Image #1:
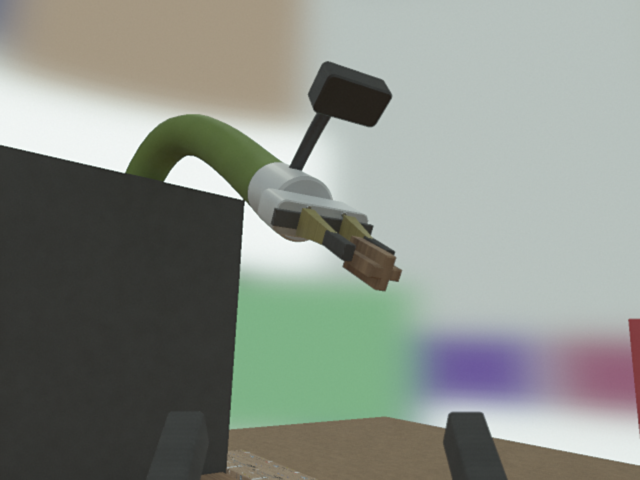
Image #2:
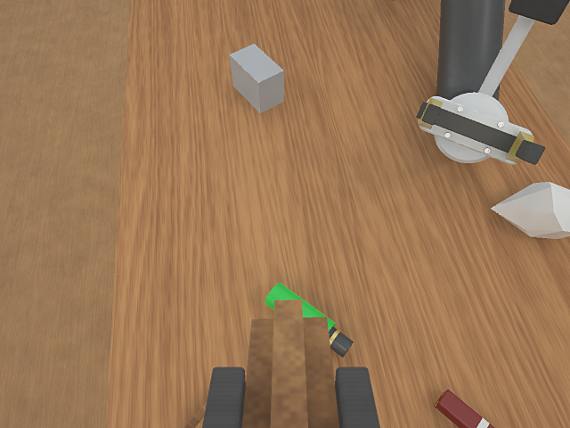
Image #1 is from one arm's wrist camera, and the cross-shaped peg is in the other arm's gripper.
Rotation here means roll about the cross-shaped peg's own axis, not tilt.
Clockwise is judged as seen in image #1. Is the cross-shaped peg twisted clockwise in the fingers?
yes
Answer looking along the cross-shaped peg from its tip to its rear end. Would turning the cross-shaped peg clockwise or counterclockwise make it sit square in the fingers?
counterclockwise
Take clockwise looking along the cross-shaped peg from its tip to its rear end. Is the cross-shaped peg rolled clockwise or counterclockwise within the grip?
clockwise
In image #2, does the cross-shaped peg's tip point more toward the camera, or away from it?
away
